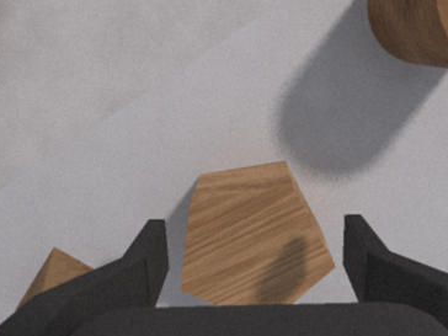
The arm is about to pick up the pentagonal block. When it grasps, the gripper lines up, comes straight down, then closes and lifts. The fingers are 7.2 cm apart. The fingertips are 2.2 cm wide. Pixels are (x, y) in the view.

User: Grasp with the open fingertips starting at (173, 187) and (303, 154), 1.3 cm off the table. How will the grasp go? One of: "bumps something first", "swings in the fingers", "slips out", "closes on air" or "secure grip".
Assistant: secure grip
